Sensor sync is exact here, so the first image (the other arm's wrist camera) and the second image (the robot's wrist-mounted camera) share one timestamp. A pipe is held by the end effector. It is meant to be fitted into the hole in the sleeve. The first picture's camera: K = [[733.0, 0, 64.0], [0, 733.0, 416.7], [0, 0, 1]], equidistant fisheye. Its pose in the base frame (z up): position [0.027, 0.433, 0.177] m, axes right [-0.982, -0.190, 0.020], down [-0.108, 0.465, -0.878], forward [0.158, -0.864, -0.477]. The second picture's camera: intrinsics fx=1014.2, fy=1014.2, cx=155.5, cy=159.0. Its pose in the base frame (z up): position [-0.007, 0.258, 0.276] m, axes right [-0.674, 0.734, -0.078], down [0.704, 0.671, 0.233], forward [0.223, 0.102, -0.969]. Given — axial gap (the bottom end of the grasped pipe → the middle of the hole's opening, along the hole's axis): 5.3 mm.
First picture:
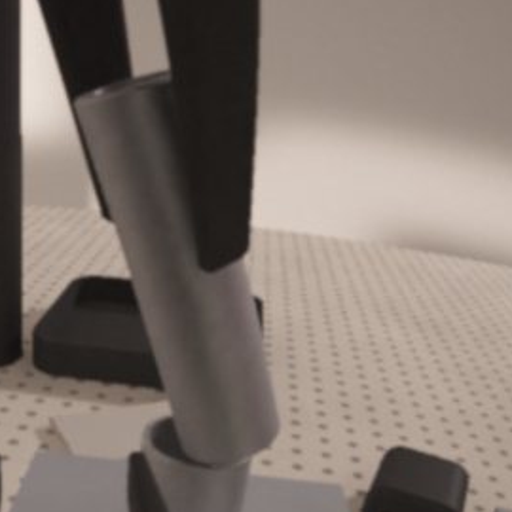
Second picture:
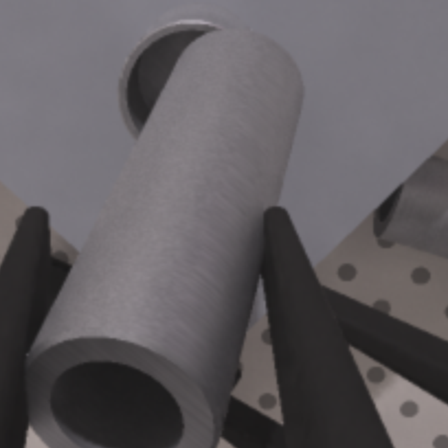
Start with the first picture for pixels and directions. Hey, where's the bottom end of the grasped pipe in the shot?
(230, 432)
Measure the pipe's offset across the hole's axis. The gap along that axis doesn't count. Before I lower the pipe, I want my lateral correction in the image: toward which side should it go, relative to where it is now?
The left.
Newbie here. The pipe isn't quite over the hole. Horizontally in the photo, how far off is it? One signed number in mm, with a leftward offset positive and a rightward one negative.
-7.6 mm
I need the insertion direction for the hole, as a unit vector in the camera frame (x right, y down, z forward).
[-0.02, 0.88, 0.48]
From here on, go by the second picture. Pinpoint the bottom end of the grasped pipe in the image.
(237, 89)
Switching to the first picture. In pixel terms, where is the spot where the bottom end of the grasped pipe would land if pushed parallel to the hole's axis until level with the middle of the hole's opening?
(227, 451)
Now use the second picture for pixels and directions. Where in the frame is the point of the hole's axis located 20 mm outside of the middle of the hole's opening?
(186, 115)
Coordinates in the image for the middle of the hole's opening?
(191, 95)
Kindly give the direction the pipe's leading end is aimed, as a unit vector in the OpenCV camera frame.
[0.23, -0.50, 0.83]
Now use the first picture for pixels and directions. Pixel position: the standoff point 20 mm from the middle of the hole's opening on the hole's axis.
(206, 364)
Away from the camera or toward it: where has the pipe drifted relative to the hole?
Toward it
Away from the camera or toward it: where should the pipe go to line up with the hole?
Away from it
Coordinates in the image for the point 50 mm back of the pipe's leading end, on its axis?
(178, 235)
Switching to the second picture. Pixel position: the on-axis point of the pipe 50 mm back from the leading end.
(178, 247)
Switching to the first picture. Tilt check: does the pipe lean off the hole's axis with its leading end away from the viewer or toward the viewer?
away
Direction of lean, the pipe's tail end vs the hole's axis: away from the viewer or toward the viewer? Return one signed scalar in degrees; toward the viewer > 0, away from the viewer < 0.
+6
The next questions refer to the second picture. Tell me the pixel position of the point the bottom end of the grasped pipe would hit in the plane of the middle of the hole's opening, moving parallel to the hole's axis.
(237, 85)
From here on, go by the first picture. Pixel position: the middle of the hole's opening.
(198, 438)
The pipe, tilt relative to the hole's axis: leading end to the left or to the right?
right
